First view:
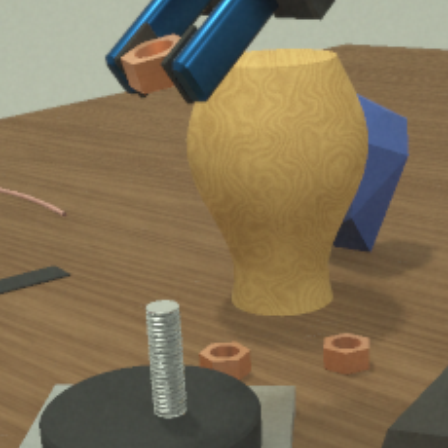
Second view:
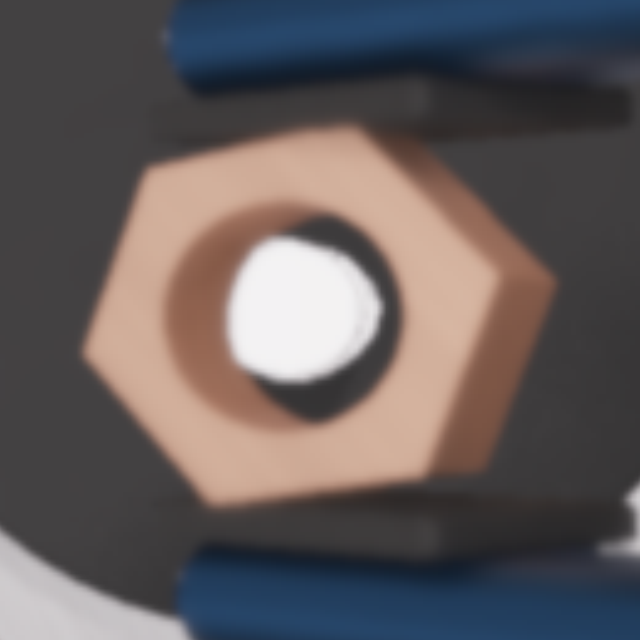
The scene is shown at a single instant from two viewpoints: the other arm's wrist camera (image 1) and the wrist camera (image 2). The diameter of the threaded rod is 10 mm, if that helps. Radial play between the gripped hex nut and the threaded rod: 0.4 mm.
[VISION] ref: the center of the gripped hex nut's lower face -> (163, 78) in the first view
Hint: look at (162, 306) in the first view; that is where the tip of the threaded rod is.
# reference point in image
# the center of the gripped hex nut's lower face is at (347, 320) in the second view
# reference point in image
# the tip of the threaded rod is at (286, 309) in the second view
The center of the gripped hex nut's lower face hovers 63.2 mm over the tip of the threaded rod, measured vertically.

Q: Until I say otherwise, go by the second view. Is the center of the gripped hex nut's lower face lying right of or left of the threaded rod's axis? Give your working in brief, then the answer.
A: Leading end at (347, 320), threaded rod at (286, 309)
Gap along the axis ≈ 63.2 mm
Pushed straight on, it lands at (379, 319)
Its miss has a component of 92.8 px right
Scale that way ≈ 15.87 px/mm
Offset = 92.8 / 15.87 = 5.8 mm
Answer: right
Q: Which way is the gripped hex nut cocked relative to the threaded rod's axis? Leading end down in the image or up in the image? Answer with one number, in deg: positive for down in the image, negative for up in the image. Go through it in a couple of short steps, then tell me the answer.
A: Leading end at (347, 320)
10 mm back along its center line: (267, 315)
If it were straight, that would be at (340, 320)
The difference has a component of 5.3 px up in the image
At about 22.06 px/mm, that's 5.3 / 22.06 = 0.2 mm
Its back end leans asin(0.2 / 10) = 1° that way, so its leading end points down in the image
Answer: 1
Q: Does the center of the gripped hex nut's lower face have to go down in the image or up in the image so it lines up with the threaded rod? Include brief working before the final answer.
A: Leading end at (347, 320), threaded rod at (286, 309)
Gap along the axis ≈ 63.2 mm
Pushed straight on, it lands at (379, 319)
Its miss has a component of 9.7 px down in the image
Scale that way ≈ 14.15 px/mm
Offset = 9.7 / 14.15 = 0.7 mm
Answer: up
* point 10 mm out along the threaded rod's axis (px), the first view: (159, 272)
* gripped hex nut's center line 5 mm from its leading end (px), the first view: (157, 61)
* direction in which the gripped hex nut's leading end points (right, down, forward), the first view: [0.29, 0.81, 0.50]
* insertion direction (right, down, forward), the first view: [0.06, 0.93, 0.35]
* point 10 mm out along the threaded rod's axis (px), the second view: (277, 309)
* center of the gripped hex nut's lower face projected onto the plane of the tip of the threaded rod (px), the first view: (179, 300)
